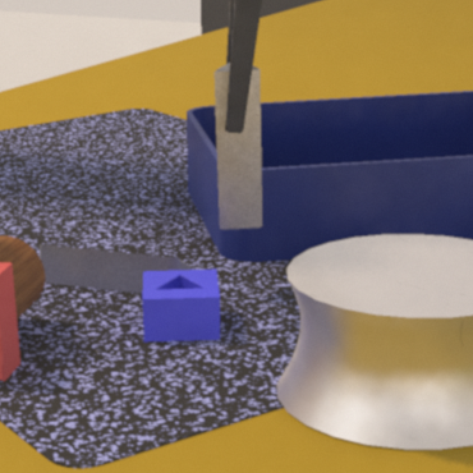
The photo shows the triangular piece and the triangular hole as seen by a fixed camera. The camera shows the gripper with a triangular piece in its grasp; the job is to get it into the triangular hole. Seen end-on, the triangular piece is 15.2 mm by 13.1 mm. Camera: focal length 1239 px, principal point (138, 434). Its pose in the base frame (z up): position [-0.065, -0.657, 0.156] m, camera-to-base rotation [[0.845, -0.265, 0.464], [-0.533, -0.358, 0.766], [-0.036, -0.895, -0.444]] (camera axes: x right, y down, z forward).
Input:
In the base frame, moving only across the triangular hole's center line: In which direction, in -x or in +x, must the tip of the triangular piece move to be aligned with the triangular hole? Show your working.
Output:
Move right ≈ -21.0 mm, along [0.82, -0.57, 0.00]
Move away from the camera ≈ -34.5 mm, along [0.57, 0.82, 0.00]
x: -21.0 × 0.82 + -34.5 × 0.57 = -36.9 mm
=> -x
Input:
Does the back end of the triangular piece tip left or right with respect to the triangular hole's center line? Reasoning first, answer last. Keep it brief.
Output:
Bottom at (240, 225)
30 mm back along its center line: (238, 143)
If it were straight, that would be at (240, 141)
The difference has a component of 2.3 px left
At about 2.89 px/mm, that's 2.3 / 2.89 = 0.8 mm
Its back end leans asin(0.8 / 30) = 2° that way, so its bottom points right
=> Left
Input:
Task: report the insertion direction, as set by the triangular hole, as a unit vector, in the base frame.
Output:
[0.00, 0.00, -1.00]
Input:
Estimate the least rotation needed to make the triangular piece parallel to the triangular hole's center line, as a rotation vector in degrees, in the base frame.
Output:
[-3, 4, 0]
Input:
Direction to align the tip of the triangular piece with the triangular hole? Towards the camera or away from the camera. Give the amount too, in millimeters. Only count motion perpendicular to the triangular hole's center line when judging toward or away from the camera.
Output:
Towards, 34.5 mm
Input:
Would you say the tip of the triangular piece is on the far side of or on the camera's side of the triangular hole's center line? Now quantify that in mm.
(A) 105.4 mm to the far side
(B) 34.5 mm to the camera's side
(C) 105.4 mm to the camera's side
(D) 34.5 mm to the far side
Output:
D
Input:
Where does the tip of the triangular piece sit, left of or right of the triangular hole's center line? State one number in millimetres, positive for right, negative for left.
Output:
21.0
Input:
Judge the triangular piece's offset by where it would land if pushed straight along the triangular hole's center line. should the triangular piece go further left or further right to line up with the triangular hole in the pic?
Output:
further left
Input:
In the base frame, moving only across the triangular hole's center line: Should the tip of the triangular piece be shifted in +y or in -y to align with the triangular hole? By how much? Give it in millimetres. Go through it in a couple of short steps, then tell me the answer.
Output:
Move right ≈ -21.0 mm, along [0.82, -0.57, 0.00]
Move away from the camera ≈ -34.5 mm, along [0.57, 0.82, 0.00]
y: -21.0 × -0.57 + -34.5 × 0.82 = -16.3 mm
=> -y, 16.3 mm
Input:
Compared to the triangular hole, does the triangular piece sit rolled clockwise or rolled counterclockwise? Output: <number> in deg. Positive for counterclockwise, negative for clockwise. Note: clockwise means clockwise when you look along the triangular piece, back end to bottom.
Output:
0
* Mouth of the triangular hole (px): (180, 283)
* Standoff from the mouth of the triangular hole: 9.5 mm
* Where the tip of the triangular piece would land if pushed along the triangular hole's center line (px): (240, 250)
